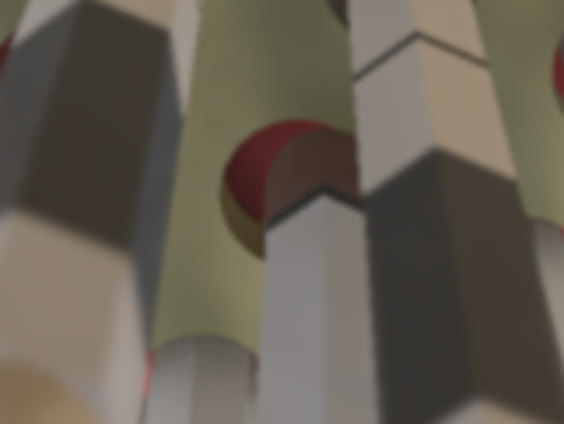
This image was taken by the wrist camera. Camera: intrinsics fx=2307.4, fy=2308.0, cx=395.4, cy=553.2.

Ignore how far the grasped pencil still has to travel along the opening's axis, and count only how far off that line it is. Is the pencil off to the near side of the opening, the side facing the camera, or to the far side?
near

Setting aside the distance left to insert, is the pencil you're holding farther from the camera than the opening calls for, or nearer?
Nearer

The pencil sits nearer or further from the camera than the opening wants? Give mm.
Nearer, 2 mm.

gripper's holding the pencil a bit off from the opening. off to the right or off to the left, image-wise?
to the right

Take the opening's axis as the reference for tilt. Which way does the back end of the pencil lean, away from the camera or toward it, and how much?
Toward the camera, 2 degrees.

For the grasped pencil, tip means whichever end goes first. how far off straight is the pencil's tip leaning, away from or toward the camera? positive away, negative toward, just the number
+2°

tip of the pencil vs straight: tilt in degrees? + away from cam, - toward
+2°
